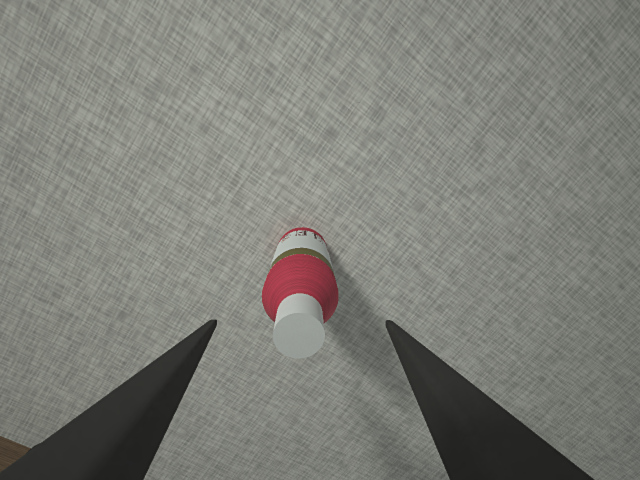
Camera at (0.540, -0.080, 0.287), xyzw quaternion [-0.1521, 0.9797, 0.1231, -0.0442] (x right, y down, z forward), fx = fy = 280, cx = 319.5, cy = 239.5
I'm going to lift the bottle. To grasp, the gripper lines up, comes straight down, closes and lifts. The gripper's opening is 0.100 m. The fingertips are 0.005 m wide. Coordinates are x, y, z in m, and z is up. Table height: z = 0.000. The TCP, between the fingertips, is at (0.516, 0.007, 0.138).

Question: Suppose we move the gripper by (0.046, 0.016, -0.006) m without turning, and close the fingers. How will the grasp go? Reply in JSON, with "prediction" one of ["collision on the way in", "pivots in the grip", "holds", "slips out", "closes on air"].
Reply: {"prediction": "collision on the way in"}

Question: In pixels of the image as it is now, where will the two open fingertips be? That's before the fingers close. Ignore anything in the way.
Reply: (137, 320) and (304, 320)
